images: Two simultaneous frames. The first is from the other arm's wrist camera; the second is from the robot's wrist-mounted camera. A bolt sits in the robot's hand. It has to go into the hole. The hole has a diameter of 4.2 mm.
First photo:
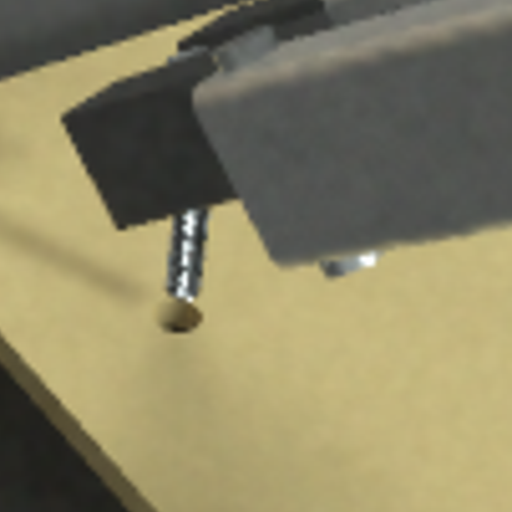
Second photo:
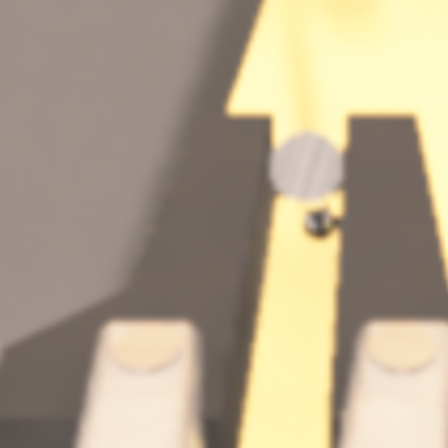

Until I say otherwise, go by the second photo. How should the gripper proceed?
It's lined up and straight, so push it straight in.
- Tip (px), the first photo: [182, 289]
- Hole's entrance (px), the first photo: [176, 315]
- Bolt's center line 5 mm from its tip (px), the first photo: [188, 242]
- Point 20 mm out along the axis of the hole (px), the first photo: [197, 123]
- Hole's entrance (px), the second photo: [319, 222]
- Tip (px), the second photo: [319, 218]
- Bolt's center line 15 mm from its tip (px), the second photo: [311, 185]
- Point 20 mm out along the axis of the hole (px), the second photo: [308, 176]
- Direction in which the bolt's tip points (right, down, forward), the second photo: [0.00, 0.28, 0.96]
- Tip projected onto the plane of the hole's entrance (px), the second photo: [320, 224]
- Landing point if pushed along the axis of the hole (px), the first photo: [179, 316]
